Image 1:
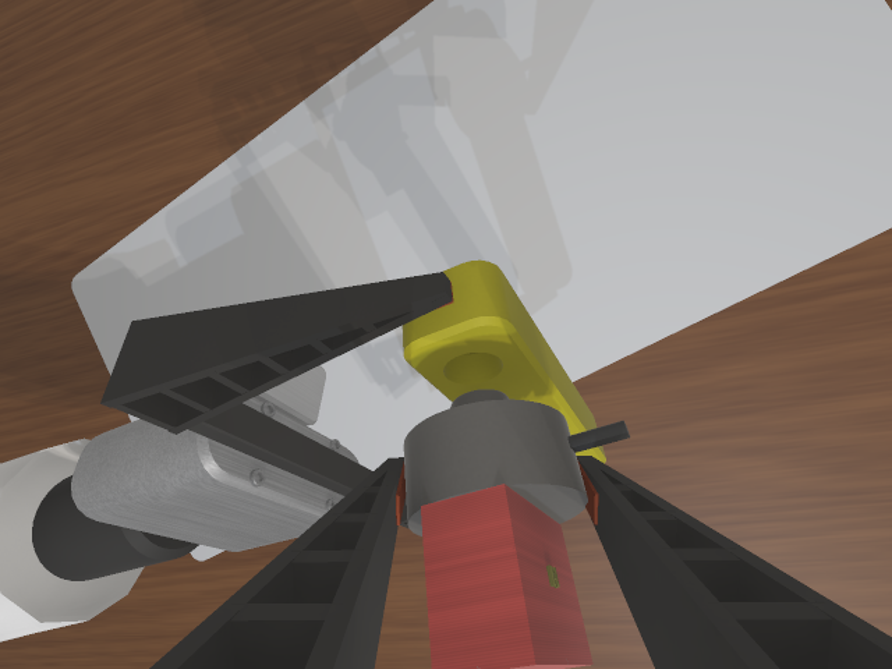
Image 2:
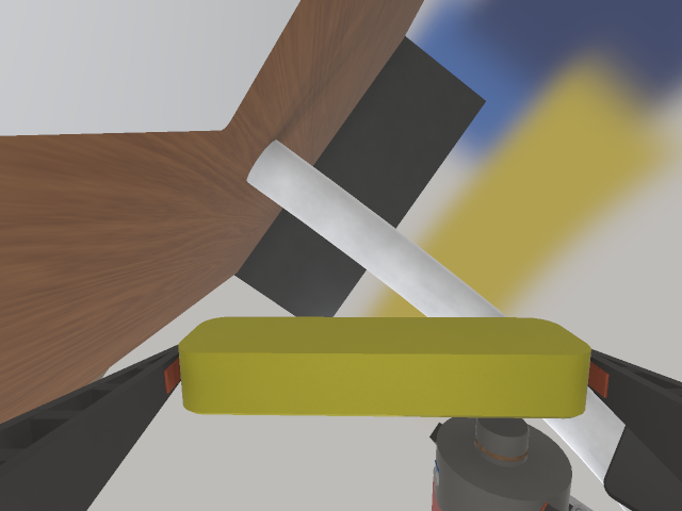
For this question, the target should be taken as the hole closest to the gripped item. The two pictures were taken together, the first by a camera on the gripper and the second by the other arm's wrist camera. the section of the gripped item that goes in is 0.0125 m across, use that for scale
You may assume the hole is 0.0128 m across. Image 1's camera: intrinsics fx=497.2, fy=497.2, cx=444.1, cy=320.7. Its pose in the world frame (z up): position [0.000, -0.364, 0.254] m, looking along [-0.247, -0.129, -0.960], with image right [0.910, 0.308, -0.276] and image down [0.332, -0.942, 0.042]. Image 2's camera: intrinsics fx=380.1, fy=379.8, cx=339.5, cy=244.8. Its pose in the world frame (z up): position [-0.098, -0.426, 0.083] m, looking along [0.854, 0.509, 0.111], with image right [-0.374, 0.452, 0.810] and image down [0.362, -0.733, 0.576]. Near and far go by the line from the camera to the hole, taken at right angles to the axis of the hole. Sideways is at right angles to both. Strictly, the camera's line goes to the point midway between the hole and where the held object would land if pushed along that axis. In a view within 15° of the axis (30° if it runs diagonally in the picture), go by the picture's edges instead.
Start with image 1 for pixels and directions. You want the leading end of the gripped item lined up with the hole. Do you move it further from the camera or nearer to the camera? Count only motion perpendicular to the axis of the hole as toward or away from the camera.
Nearer
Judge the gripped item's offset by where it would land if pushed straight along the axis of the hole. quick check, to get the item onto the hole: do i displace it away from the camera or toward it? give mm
toward the camera, 1.6 mm
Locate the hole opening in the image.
[473, 369]
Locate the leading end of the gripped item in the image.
[479, 403]
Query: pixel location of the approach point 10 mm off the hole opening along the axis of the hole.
[479, 411]
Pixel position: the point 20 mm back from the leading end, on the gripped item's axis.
[495, 501]
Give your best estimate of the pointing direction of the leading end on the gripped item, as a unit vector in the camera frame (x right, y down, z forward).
[-0.10, -0.79, 0.61]
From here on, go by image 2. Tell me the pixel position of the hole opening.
[510, 394]
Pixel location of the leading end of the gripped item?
[502, 421]
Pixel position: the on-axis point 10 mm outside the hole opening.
[507, 430]
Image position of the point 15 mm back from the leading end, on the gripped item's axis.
[498, 473]
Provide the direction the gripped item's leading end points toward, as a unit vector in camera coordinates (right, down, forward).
[0.00, -0.99, -0.17]
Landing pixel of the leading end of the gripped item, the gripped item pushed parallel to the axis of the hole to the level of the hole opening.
[504, 394]
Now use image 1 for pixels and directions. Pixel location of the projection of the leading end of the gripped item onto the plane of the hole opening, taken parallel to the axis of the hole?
[475, 372]
